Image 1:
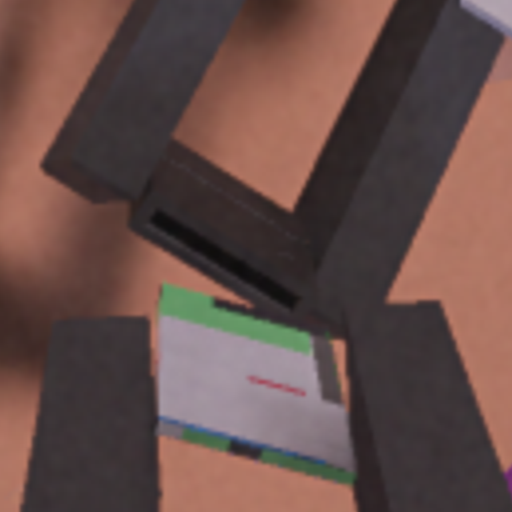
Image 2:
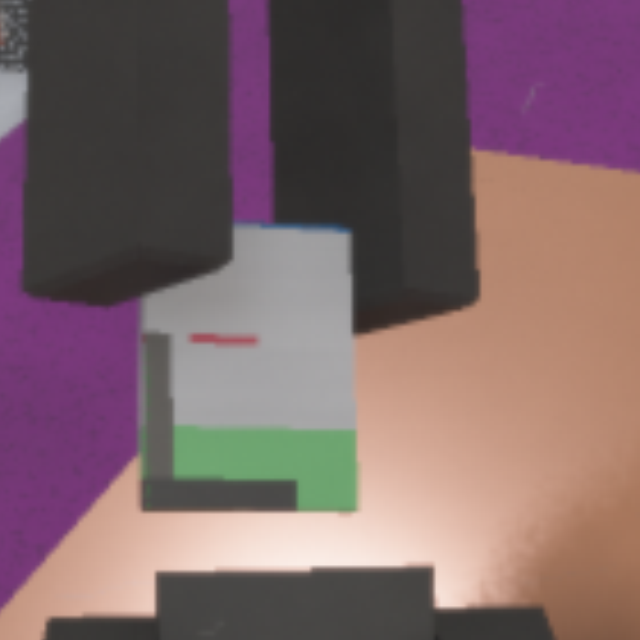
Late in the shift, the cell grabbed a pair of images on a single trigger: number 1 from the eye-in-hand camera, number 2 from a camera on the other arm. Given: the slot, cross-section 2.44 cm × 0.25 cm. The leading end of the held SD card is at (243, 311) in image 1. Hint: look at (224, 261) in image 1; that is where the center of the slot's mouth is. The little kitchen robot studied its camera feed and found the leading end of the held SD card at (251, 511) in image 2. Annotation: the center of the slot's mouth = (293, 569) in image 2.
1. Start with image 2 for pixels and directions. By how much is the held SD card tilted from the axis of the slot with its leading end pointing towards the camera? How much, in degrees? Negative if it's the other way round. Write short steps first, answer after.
Leading end at (251, 511)
30 mm back along its center line: (246, 240)
If it were straight, that would be at (244, 240)
The difference has a component of 0.0 px further from the camera
At about 2.2 px/mm, that's 0.0 / 2.2 = 0.0 mm
Its back end leans asin(0.0 / 30) = 0° that way
So: 0

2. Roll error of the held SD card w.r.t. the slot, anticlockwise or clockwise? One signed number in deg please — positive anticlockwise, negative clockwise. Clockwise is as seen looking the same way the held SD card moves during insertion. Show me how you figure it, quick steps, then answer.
Across its leading end, its midline runs from (142, 510) to (356, 512)
Matched to the slot, that would run from (139, 513) to (362, 509)
So it's rolled about 17° anticlockwise
So: 17

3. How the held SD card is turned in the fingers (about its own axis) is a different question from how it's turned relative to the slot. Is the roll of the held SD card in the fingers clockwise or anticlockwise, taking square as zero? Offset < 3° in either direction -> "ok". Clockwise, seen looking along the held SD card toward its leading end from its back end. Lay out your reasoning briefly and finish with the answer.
Across its leading end, its midline runs from (142, 510) to (356, 512)
Square in the fingers, that would run from (157, 507) to (337, 515)
So it's rolled about 20° clockwise
So: Clockwise

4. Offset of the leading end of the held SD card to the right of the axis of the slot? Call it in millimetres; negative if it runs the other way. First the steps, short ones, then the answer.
Leading end at (251, 511), slot at (293, 569)
Gap along the axis ≈ 6.3 mm
Pushed straight in, it lands at (252, 571)
Its miss has a component of 41.0 px to the left
Scale that way ≈ 9.47 px/mm
Offset = 41.0 / 9.47 = 4.3 mm
So: -4.3

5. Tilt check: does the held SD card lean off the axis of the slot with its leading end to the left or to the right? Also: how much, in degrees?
Left, 1°

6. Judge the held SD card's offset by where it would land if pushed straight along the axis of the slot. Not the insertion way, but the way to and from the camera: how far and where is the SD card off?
2.1 mm too far from the camera
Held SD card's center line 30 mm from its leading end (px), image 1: (255, 443)
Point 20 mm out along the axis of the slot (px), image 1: (230, 336)
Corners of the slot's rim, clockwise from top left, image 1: (157, 210), (300, 298), (290, 312), (147, 223)
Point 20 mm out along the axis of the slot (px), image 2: (287, 380)
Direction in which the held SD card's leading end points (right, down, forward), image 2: [0.01, 0.96, -0.29]
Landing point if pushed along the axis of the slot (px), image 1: (241, 288)

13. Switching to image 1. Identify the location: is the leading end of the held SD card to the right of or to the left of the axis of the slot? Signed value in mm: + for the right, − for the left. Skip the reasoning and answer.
2.1

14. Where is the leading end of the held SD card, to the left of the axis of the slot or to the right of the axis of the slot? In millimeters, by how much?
Right, 2.1 mm
